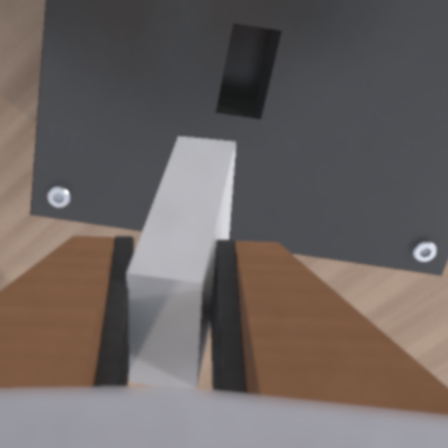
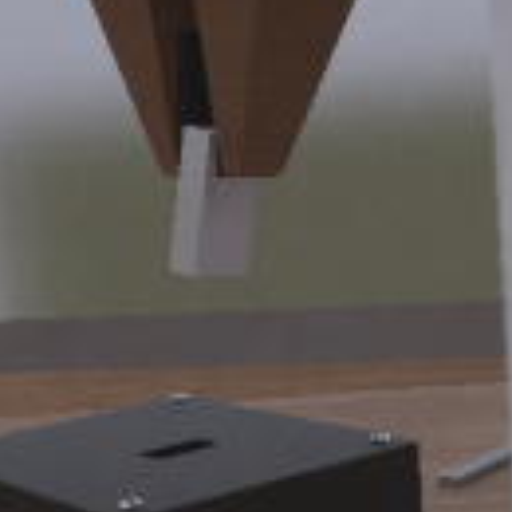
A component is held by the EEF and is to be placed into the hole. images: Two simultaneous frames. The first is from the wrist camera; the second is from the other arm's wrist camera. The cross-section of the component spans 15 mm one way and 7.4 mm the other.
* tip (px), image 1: (204,189)
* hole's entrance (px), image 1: (247,73)
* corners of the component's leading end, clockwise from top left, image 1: (178,136), (235,141), (228,238), (176,232)
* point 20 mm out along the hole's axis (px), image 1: (257,113)
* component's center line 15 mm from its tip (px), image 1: (185,256)
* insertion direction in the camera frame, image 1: [0.06, -0.49, 0.87]
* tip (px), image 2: (208,271)
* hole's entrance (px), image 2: (179,449)
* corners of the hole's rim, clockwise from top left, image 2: (136,453), (198,438), (222,444), (159,459)
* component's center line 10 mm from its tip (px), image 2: (213,223)
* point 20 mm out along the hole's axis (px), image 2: (172,355)
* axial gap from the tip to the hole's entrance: 37.0 mm
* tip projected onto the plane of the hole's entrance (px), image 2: (221,448)
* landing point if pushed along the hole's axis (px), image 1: (199,96)
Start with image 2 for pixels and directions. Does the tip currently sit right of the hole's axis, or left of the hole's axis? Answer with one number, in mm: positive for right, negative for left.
+8.8
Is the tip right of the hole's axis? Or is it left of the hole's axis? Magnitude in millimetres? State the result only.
right, 8.8 mm
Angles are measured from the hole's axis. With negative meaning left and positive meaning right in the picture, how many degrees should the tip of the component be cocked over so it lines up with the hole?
10.5°
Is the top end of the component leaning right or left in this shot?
Right.
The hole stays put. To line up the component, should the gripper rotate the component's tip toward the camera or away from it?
Rotate the tip 3.0° toward the camera.
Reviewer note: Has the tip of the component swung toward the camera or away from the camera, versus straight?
The tip has swung 3.0° away from the camera.
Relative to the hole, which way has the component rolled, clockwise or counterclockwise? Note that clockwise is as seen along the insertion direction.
counterclockwise
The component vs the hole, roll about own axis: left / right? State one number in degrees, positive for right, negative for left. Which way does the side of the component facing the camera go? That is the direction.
+7.6
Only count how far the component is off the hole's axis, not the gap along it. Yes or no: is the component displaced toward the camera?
Yes
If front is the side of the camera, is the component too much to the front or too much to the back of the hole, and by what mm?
Too much to the front, 2.9 mm.
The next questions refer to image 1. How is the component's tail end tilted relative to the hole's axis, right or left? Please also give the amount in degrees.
left, 10.3 deg
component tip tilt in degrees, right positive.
10.3
